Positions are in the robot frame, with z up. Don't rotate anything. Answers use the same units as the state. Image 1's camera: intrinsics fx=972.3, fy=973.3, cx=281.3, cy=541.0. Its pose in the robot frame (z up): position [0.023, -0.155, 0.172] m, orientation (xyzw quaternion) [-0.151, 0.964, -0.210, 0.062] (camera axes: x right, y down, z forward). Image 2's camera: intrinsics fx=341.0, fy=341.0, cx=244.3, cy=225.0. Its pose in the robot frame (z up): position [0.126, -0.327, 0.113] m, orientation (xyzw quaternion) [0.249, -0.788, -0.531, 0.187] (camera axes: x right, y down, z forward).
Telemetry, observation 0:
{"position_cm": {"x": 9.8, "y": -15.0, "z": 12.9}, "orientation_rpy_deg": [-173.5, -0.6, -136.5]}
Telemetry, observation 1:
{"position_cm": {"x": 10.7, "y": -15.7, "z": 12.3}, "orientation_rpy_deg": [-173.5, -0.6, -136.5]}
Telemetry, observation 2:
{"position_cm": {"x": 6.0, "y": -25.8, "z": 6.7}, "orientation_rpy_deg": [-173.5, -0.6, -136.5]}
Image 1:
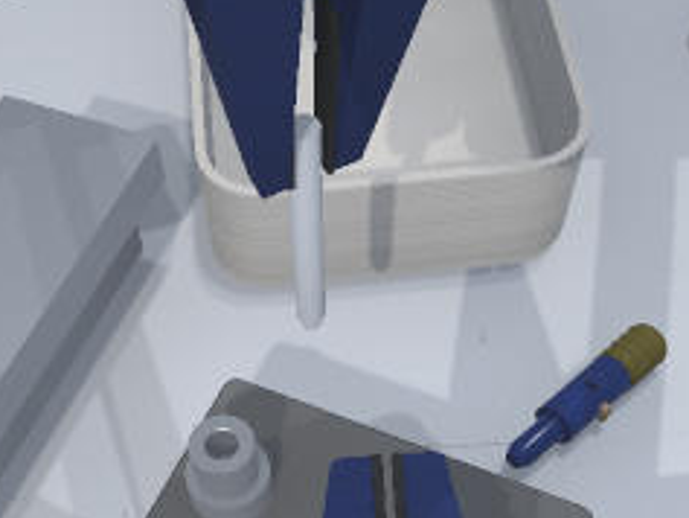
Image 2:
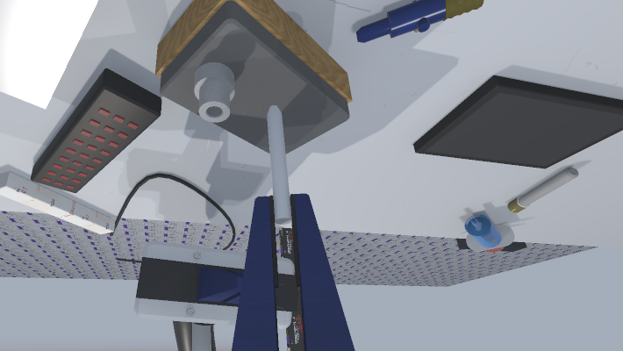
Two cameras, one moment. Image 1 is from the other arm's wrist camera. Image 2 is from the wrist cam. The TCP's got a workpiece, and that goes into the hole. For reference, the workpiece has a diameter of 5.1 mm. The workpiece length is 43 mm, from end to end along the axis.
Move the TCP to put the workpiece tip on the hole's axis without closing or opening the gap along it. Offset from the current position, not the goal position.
{"x": 1.0, "y": 2.3, "z": 0.0}

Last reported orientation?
[-173.5, -0.6, -136.5]
